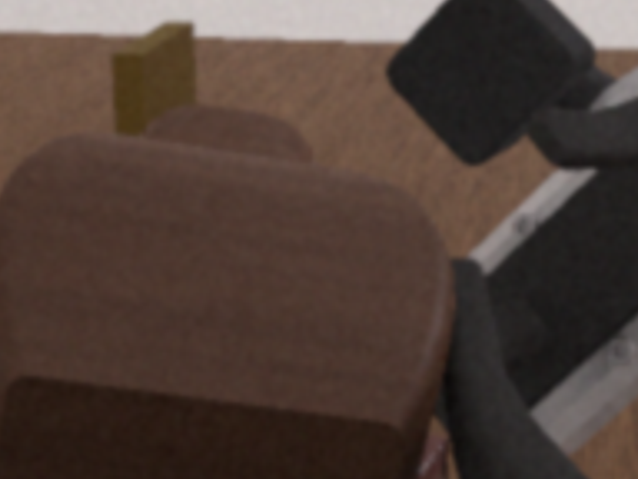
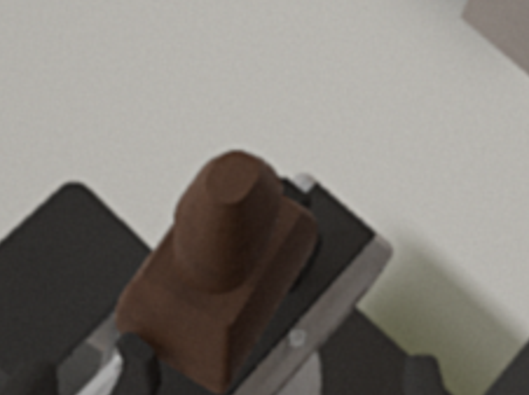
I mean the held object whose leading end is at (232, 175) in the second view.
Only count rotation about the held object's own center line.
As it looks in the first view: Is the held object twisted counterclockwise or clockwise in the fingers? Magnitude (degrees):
Clockwise, 11.6 degrees
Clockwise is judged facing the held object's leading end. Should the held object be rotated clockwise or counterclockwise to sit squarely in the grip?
Clockwise
